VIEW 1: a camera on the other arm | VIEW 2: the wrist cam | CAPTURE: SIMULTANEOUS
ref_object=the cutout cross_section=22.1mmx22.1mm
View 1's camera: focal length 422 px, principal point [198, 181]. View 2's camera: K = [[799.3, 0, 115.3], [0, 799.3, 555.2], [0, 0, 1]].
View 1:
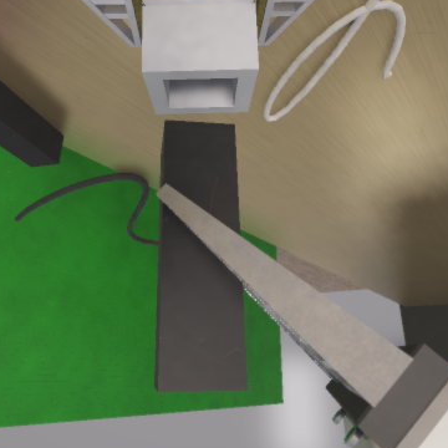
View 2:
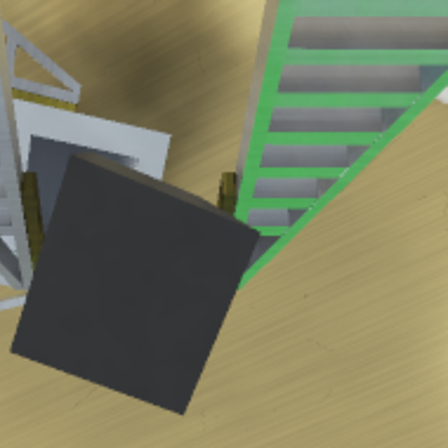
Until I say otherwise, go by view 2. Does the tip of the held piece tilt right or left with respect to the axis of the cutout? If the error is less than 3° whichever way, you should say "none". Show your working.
Tip at [125, 232]
50 mm back along its center line: [128, 265]
If it were straight, that would be at [194, 277]
The difference has a component of 64.5 px left
At about 6.93 px/mm, that's 64.5 / 6.93 = 9.3 mm
Its rear end leans asin(9.3 / 50) = 11° that way, so its tip points right
So: right
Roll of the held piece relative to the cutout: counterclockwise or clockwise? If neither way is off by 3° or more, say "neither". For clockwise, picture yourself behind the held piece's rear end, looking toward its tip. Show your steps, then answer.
Across its tip, its midline runs from [72, 211] to [177, 253]
Matched to the cutout, that would run from [70, 220] to [180, 244]
So it's rolled about 9° clockwise
So: clockwise
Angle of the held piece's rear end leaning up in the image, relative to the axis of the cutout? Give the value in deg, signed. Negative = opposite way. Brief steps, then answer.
Tip at [125, 232]
50 mm back along its center line: [128, 265]
If it were straight, that would be at [194, 277]
The difference has a component of 12.4 px up in the image
At about 7.45 px/mm, that's 12.4 / 7.45 = 1.7 mm
Its rear end leans asin(1.7 / 50) = 2° that way, so its tip points down in the image
So: 2
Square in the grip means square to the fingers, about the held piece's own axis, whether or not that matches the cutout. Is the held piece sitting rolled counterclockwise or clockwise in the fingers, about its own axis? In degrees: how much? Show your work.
Across its tip, its midline runs from [72, 211] to [177, 253]
Square in the fingers, that would run from [69, 232] to [181, 232]
So it's rolled about 20° clockwise
So: clockwise, 20°
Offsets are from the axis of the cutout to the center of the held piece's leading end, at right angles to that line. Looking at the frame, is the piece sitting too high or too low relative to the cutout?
Too low
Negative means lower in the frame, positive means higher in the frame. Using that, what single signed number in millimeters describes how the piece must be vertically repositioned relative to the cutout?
+3.8 mm
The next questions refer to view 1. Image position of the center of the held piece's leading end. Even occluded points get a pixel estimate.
[195, 138]
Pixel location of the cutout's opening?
[201, 94]
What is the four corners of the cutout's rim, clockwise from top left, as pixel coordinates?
[162, 79], [238, 77], [233, 106], [169, 108]
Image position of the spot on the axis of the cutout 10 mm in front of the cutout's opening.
[201, 124]
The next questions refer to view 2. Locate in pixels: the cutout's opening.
[76, 206]
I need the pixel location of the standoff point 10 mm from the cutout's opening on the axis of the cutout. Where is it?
[84, 211]
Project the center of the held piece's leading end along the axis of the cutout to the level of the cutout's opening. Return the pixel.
[114, 225]
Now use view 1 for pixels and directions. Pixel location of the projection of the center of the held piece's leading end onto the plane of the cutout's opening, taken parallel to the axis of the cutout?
[195, 104]
